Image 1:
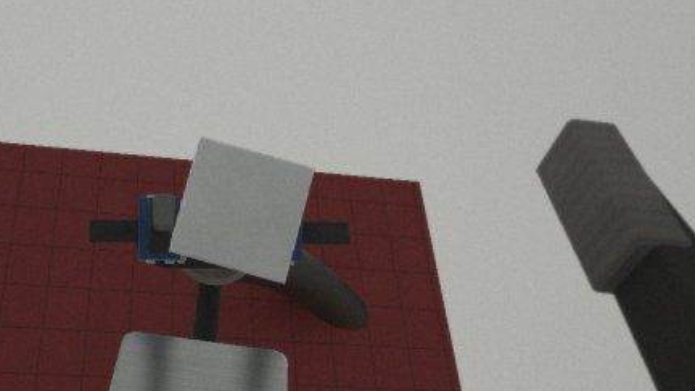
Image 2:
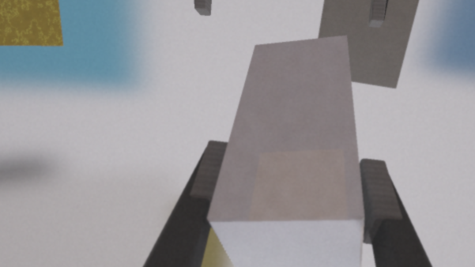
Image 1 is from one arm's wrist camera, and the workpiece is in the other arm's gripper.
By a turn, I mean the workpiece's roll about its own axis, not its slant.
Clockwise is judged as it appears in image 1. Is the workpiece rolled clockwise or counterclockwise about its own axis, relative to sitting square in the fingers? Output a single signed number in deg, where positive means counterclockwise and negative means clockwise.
-15

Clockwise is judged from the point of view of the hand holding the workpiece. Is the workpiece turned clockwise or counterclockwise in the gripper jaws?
counterclockwise

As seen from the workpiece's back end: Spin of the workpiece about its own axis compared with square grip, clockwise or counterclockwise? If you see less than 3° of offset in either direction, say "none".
counterclockwise

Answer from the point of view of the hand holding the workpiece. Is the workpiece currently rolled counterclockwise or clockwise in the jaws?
counterclockwise
